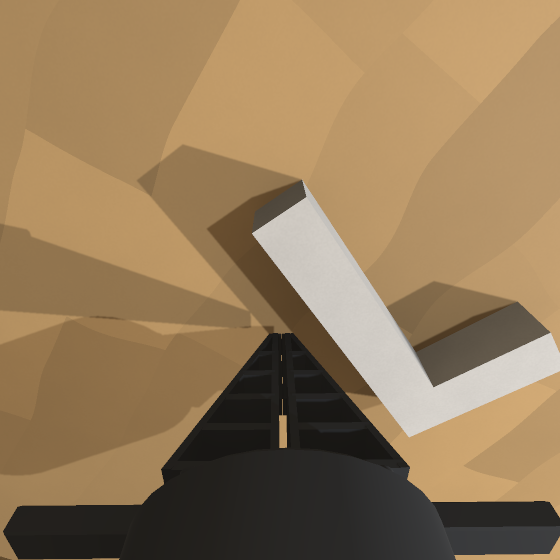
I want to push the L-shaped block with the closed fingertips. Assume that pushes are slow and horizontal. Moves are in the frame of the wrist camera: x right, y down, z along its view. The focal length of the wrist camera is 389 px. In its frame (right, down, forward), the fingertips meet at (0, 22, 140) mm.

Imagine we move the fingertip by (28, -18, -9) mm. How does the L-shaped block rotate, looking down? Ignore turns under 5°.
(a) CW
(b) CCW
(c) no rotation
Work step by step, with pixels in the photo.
The push goes from (281, 341) to (365, 291).
In the photo, it goes mostly right.
The center of mass is at (398, 332).
The push's line passes above the center of mass.
Pushing right, above the center of mass, turns it clockwise.
Answer: a
